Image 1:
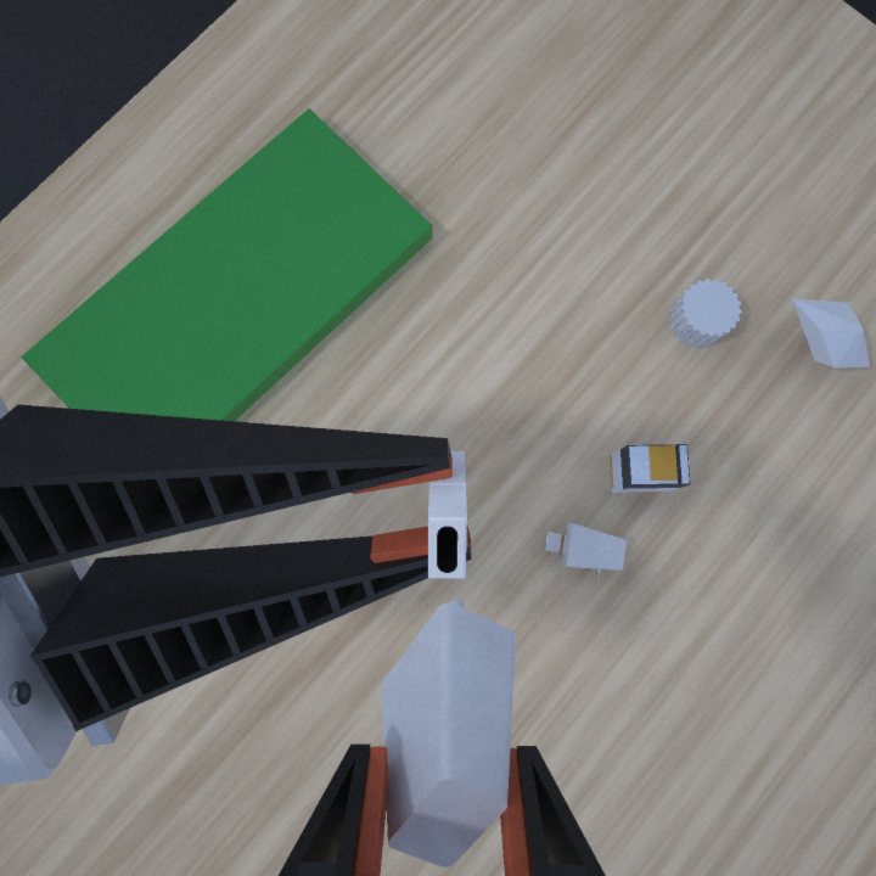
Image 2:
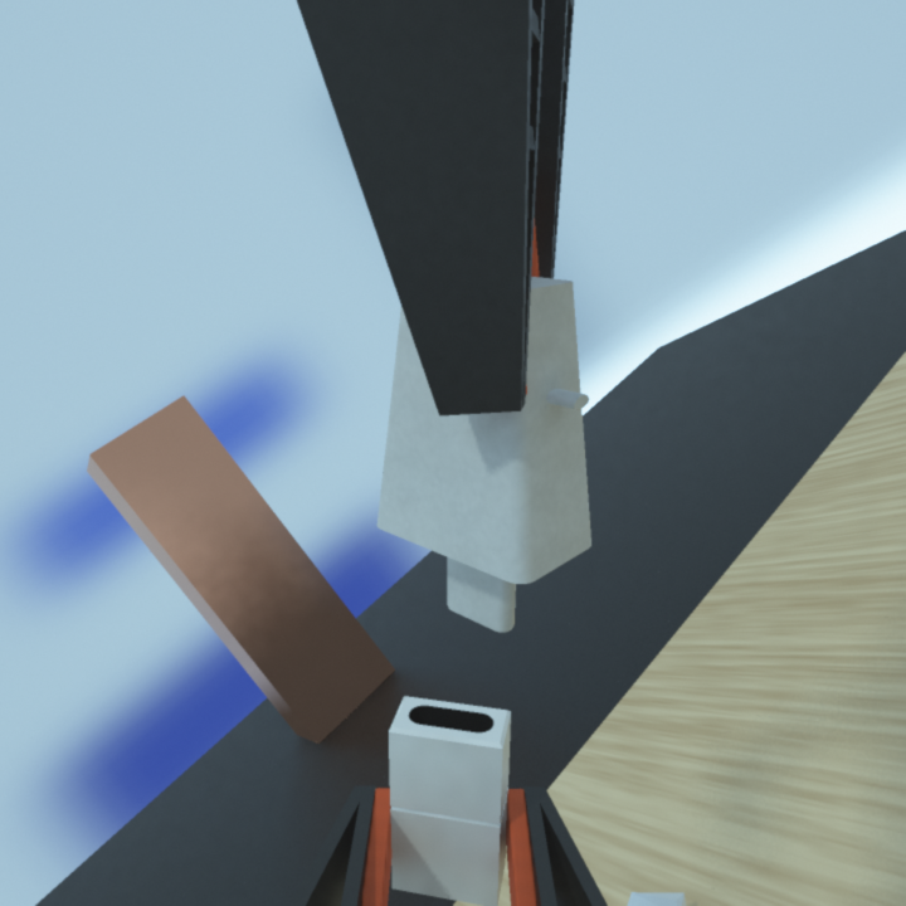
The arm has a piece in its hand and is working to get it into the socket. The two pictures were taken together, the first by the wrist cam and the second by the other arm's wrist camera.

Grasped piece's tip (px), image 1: (446, 617)
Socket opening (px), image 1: (447, 549)
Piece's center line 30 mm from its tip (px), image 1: (446, 781)
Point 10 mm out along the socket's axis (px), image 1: (447, 587)
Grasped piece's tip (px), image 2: (479, 616)
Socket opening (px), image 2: (451, 718)
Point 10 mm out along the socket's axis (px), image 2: (451, 643)
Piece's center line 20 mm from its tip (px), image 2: (483, 441)
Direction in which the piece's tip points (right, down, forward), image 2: [-0.01, 0.94, 0.33]
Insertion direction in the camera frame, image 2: [-0.01, 0.94, 0.33]
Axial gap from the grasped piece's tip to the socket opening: 13.8 mm
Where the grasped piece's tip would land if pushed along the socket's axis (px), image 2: (477, 722)
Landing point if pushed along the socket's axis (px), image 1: (447, 564)
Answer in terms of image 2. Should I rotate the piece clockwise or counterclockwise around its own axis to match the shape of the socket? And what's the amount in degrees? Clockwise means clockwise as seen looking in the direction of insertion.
Counterclockwise, 30 deg
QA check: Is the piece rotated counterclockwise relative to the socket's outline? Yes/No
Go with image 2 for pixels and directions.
No
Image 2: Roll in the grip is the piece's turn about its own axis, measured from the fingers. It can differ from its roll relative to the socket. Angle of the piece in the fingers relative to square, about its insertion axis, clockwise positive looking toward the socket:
+30°
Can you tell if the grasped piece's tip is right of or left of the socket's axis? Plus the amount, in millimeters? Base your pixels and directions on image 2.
Right, 3.0 mm
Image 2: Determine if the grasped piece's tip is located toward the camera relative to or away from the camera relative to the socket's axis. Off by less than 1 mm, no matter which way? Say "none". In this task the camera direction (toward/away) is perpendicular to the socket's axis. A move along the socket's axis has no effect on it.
none
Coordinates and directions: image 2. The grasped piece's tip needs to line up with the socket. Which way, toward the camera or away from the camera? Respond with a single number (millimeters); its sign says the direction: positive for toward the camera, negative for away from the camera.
-0.6
